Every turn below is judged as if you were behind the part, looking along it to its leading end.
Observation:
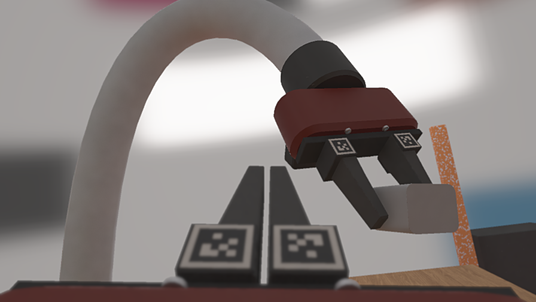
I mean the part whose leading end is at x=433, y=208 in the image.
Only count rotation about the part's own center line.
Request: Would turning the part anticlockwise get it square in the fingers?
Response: no
